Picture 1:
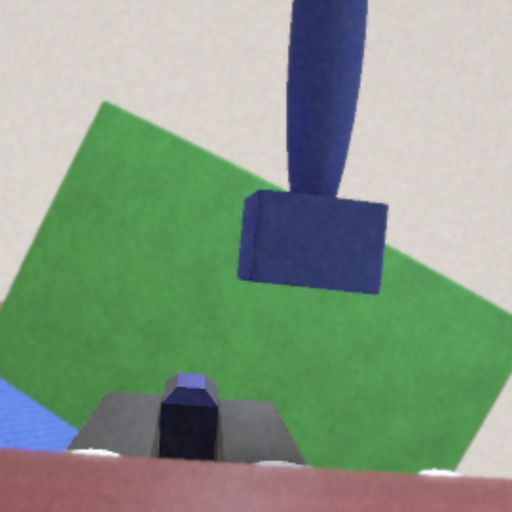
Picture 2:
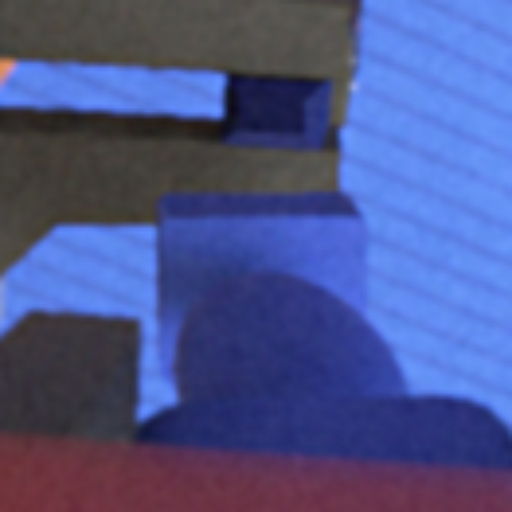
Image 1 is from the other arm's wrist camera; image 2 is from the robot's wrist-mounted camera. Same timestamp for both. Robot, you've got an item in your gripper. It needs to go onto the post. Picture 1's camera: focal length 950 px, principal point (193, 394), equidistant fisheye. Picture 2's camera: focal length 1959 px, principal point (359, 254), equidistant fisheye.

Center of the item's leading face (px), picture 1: (303, 286)
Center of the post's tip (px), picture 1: (191, 380)
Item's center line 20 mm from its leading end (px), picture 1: (319, 119)
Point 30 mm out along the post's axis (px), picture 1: (207, 128)
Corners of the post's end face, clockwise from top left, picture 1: (178, 372), (205, 374), (205, 388), (177, 386)
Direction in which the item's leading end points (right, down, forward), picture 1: [-0.10, 0.99, 0.13]
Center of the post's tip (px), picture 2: (271, 116)
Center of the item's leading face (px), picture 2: (254, 271)
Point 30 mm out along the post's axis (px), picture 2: (247, 165)
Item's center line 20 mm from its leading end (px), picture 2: (274, 333)
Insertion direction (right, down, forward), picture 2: [0.02, -0.20, 0.98]
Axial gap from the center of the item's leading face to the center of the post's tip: 12.3 mm
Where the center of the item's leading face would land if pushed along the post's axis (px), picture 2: (264, 244)
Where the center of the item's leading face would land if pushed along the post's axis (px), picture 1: (294, 387)
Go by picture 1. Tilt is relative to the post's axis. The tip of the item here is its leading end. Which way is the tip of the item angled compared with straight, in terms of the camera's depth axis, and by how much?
Toward the camera, 9°
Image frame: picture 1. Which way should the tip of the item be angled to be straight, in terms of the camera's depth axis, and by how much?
Away from the camera, 9°
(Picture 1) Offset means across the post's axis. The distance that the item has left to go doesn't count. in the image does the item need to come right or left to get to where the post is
left
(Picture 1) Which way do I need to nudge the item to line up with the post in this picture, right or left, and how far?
Left, 12.5 mm
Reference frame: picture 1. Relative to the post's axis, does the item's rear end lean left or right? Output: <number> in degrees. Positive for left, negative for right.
-1
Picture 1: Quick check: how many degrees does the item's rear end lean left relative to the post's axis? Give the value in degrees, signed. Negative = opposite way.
-1
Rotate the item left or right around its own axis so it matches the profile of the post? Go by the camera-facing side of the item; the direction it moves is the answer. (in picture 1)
Left
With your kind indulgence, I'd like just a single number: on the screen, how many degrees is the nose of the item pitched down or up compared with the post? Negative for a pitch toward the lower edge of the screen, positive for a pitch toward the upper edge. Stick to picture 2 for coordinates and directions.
+2°
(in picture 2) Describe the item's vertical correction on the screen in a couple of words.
Move it up
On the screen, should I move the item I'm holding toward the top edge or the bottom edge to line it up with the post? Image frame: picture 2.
top
